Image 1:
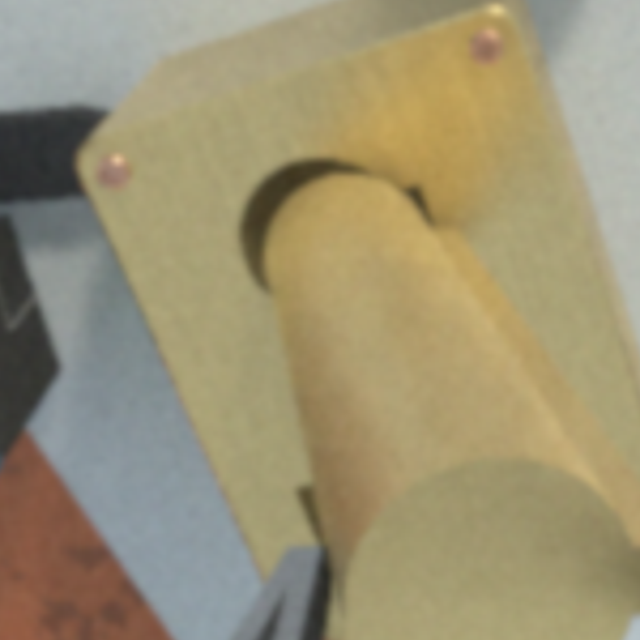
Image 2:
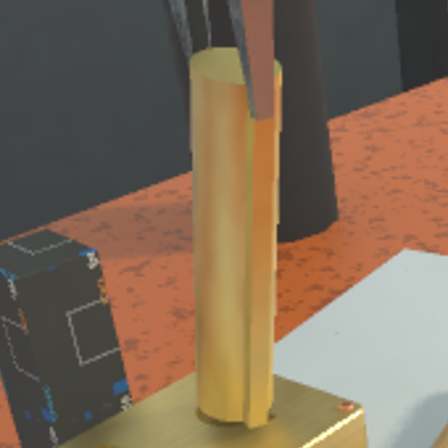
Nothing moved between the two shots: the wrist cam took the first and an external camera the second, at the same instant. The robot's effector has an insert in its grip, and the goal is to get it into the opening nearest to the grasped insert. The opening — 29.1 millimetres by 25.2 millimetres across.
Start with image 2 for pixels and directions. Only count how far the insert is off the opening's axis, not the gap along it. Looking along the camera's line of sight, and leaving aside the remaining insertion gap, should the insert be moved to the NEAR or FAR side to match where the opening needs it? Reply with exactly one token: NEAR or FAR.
FAR
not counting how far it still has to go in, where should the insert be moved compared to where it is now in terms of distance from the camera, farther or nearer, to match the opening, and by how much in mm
farther, 4.2 mm
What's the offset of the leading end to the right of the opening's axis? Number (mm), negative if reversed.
+0.7
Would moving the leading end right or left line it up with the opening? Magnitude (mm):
0.7 mm left
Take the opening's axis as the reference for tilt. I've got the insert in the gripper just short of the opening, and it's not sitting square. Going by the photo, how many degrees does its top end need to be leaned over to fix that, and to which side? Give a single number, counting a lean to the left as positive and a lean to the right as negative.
8°
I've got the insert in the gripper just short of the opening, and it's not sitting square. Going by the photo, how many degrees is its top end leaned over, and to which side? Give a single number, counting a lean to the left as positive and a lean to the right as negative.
-8°
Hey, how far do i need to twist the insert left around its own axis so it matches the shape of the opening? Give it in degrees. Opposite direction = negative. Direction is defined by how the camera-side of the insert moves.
-18
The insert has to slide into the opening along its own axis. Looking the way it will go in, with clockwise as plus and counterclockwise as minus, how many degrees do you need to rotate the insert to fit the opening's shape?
-18°
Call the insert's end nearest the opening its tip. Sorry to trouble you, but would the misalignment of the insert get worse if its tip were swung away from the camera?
Yes
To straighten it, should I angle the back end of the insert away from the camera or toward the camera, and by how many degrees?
Away from the camera, 8 degrees
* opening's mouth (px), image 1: [323, 238]
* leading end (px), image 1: [348, 255]
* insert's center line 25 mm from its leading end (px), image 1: [368, 302]
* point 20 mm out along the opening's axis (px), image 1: [309, 285]
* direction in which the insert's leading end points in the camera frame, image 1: [-0.20, -0.30, 0.93]
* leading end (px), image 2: [234, 399]
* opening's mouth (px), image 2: [233, 407]
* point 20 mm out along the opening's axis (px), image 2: [223, 353]
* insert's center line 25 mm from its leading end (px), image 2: [234, 335]
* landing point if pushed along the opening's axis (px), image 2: [236, 413]
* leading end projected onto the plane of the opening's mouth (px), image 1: [351, 244]
